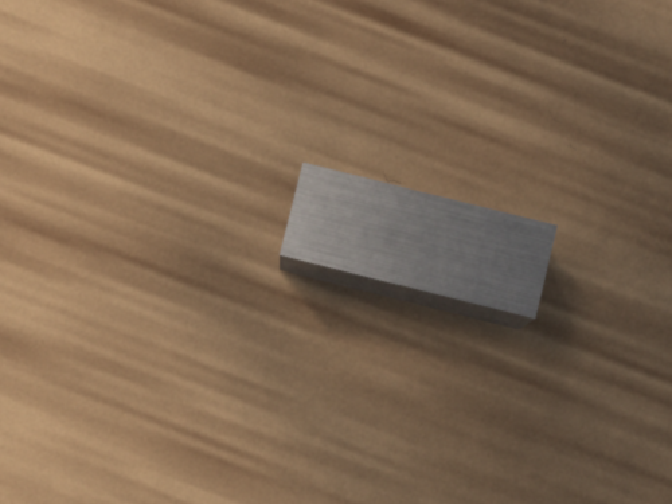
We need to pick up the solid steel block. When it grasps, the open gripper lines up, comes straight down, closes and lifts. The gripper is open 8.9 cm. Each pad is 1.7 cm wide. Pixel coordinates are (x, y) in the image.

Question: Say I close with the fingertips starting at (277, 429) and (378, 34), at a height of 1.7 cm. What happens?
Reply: It's held firmly, and lifts cleanly.
